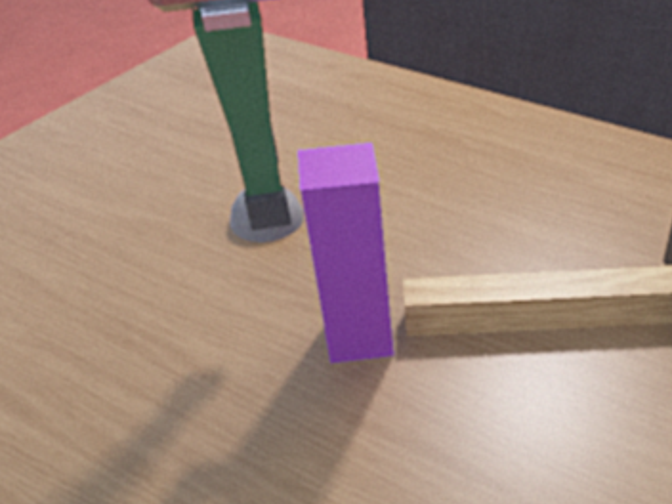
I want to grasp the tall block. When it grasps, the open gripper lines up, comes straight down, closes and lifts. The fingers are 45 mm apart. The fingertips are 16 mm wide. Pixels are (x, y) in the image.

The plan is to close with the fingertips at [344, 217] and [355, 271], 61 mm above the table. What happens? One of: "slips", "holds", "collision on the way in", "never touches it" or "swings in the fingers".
holds
